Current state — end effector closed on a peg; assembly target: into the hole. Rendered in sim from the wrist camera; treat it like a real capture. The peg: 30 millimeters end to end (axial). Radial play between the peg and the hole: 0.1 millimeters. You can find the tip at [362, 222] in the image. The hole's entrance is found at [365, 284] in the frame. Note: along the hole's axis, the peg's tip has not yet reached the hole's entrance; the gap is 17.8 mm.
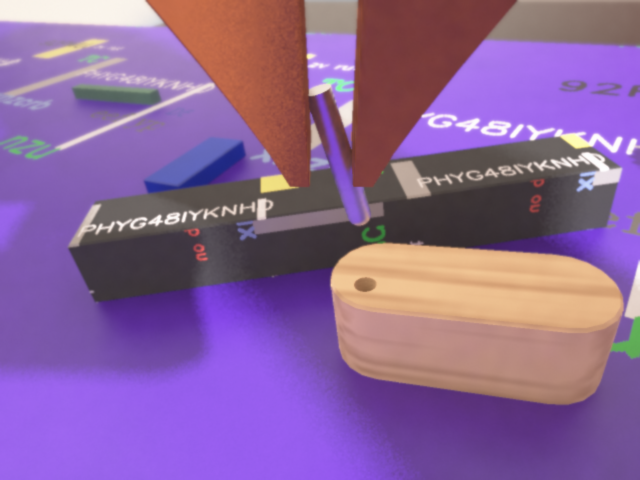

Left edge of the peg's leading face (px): [356, 224]
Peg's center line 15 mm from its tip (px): [341, 161]
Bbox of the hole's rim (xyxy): [354, 277, 376, 291]
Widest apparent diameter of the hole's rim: 23 px
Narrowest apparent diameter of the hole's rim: 15 px
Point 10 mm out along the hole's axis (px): [362, 250]
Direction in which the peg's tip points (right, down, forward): [0.30, 0.78, 0.54]
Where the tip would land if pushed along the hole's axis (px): [367, 286]
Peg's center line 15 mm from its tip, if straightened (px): [357, 158]
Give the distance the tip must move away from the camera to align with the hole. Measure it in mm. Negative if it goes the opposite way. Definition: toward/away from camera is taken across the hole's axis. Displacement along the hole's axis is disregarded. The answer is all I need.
0.9
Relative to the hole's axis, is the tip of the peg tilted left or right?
Right
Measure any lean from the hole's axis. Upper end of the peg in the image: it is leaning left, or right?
left
